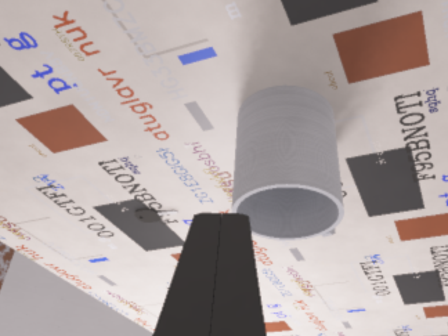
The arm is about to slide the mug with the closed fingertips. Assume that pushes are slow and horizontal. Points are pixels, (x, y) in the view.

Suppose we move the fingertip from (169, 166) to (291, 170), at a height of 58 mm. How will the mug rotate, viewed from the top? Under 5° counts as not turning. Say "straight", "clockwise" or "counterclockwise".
clockwise
